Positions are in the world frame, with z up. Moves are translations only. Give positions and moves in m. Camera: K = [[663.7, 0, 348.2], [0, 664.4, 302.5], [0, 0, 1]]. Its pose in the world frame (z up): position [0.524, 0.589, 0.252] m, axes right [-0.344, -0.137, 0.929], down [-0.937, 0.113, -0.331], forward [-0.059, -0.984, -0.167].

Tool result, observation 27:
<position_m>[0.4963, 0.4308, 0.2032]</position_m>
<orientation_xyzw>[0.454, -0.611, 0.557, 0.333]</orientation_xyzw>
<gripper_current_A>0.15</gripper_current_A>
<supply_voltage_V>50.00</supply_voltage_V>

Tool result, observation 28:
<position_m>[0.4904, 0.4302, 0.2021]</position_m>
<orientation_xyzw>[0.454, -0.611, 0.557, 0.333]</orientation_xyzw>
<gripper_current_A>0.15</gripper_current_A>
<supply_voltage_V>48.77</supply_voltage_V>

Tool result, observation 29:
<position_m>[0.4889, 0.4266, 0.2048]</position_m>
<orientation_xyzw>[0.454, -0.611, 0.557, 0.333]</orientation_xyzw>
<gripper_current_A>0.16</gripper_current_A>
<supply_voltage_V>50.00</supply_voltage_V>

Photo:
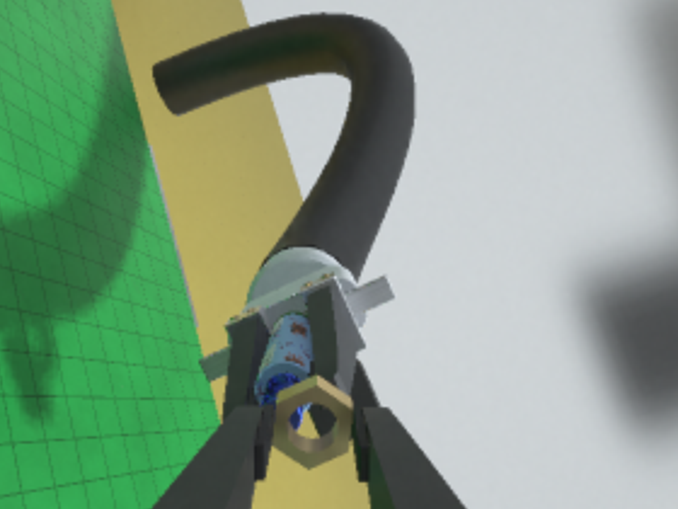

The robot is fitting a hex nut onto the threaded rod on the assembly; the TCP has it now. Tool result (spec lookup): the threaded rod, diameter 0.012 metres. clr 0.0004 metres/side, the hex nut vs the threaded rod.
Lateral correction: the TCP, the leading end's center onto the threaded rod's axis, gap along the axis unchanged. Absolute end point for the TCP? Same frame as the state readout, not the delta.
[0.4903, 0.4282, 0.1960]
